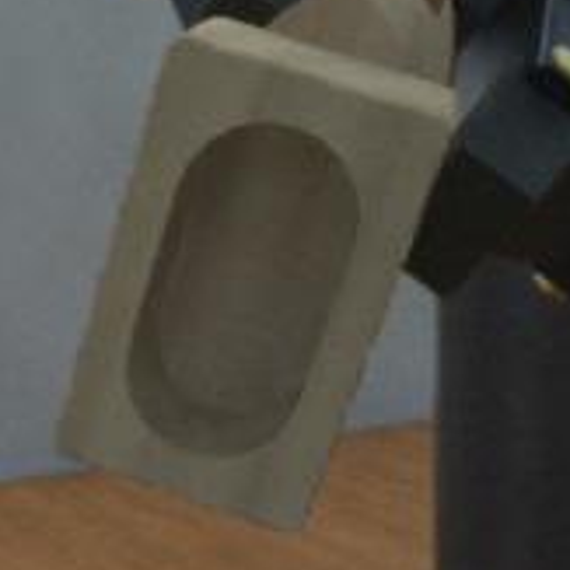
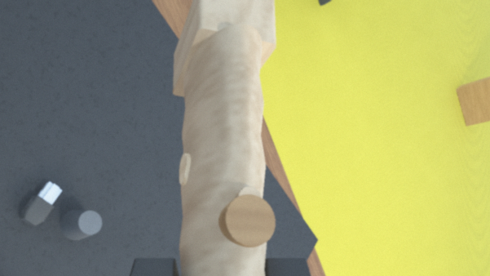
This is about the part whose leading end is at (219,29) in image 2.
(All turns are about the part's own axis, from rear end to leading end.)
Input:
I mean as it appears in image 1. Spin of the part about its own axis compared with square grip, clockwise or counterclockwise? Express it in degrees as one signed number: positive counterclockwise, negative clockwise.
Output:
+18
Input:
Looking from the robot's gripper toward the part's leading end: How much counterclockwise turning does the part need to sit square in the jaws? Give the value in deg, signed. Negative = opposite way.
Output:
+18
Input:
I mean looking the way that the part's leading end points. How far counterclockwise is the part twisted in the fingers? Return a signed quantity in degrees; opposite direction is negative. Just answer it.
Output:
-18
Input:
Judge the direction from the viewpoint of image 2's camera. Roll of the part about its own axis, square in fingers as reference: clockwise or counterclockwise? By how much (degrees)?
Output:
clockwise, 18 degrees
